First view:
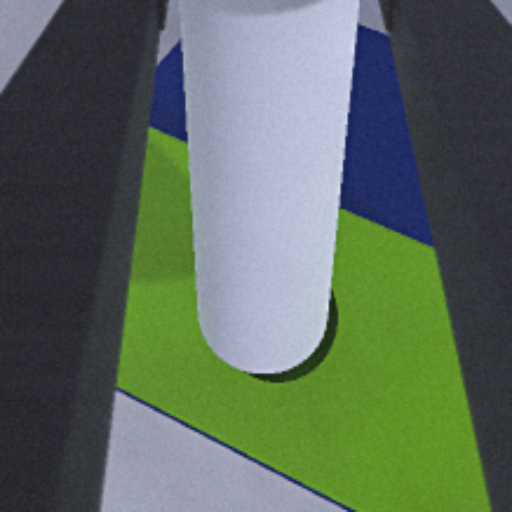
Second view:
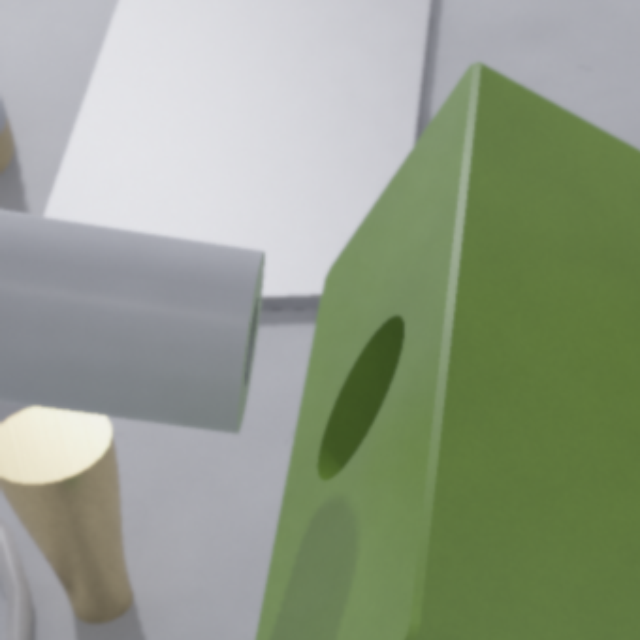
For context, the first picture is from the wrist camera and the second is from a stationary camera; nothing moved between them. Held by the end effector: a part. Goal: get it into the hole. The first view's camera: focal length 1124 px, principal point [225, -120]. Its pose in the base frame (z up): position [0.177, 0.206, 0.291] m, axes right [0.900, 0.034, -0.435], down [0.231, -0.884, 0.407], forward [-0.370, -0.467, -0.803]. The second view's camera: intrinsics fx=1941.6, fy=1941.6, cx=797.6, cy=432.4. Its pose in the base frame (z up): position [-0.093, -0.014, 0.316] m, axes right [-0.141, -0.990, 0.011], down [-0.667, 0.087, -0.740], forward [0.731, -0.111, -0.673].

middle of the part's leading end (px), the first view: [262, 309]
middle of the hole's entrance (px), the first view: [276, 316]
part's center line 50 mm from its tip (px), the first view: [265, 163]
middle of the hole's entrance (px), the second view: [360, 397]
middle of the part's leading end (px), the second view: [251, 342]
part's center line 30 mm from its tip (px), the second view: [21, 309]
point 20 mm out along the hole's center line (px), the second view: [228, 337]
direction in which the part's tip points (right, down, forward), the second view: [0.97, 0.14, 0.22]
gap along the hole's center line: 17.1 mm
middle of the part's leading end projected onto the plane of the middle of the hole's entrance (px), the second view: [363, 393]
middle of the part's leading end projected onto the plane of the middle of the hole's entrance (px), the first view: [273, 320]
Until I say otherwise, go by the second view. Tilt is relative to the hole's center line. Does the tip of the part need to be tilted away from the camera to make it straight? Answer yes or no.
yes
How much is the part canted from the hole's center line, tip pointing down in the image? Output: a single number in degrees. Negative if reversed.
-17
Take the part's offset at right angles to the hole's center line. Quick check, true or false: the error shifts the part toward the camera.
True
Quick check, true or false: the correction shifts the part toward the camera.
False
